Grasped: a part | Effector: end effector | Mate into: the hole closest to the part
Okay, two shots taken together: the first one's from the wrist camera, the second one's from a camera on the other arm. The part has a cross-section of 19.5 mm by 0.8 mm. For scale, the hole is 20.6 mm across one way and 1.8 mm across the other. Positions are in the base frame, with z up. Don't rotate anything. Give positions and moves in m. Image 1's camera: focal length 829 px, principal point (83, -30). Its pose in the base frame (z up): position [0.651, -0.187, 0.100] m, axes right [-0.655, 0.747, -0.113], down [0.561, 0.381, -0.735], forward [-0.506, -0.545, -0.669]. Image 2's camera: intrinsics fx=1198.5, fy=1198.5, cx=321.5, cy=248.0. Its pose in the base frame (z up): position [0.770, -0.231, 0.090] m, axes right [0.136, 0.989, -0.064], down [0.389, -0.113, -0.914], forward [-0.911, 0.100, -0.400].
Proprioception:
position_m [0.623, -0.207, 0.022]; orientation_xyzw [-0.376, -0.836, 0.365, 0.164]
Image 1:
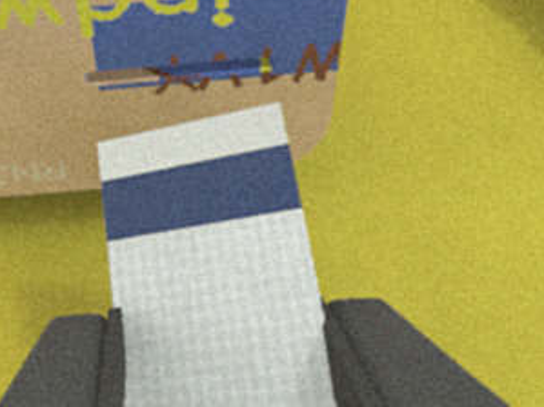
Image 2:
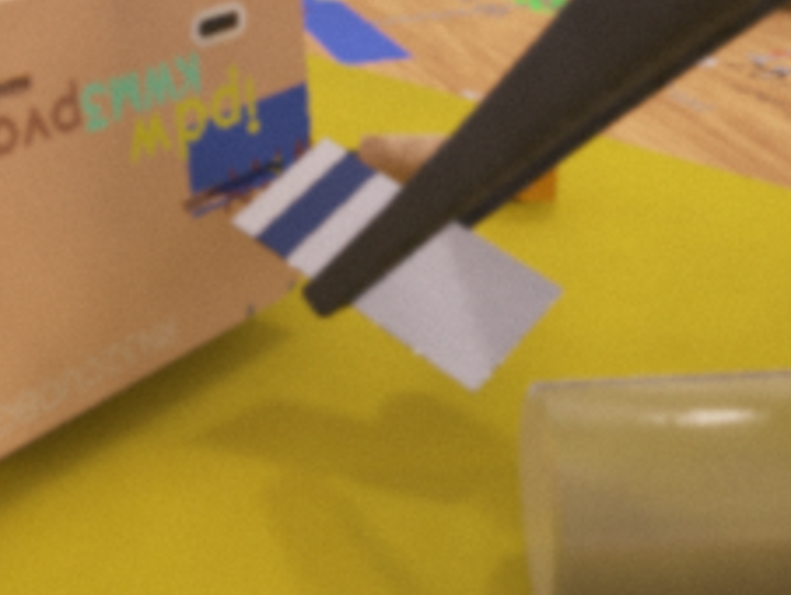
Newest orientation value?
[-0.376, -0.836, 0.365, 0.164]
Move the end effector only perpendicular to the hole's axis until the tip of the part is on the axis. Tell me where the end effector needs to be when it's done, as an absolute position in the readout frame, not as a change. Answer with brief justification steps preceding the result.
Now at [0.623, -0.207, 0.022]
Move by [0.000, 0.000, -0.003]
x: 0.623 + 0.000 = 0.623
y: -0.207 + 0.000 = -0.207
z: 0.022 - 0.003 = 0.019
So: [0.623, -0.207, 0.019]
